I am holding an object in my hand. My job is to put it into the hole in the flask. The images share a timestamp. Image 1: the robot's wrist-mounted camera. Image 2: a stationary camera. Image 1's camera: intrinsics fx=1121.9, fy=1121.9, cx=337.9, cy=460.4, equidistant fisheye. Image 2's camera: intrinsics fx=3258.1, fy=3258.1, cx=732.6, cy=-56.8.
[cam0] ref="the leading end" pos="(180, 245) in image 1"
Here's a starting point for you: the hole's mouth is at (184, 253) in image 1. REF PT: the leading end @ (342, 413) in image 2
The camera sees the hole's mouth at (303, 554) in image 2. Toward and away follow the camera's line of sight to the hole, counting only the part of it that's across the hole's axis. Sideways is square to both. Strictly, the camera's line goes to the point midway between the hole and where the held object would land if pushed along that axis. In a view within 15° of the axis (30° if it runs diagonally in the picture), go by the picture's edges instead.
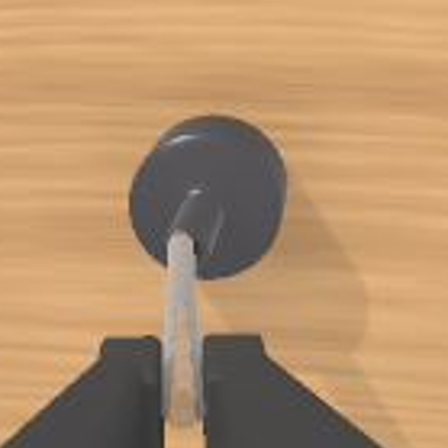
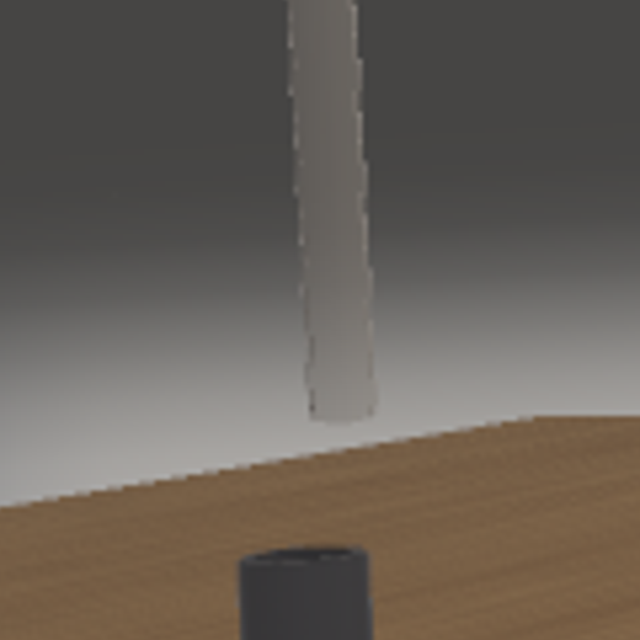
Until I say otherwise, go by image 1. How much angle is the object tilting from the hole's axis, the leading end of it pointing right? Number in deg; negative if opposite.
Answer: -5

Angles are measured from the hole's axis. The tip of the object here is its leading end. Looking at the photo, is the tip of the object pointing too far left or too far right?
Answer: It's pointing too far left.

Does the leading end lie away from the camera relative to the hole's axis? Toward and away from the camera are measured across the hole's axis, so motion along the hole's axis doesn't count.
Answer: no

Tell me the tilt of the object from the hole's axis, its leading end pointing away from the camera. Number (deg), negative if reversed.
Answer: +11

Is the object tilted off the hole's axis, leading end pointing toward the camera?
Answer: no
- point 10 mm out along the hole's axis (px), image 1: (178, 267)
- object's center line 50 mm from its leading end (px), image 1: (181, 300)
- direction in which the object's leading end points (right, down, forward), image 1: [-0.14, -0.39, 0.91]
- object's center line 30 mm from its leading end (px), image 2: (325, 84)
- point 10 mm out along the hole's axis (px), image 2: (297, 443)
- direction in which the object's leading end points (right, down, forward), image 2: [0.03, 0.99, 0.15]
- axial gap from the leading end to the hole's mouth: 12.8 mm
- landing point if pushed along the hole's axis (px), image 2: (350, 557)
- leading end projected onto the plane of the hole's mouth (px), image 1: (188, 228)

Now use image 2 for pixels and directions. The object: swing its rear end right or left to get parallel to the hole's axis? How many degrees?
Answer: 0°
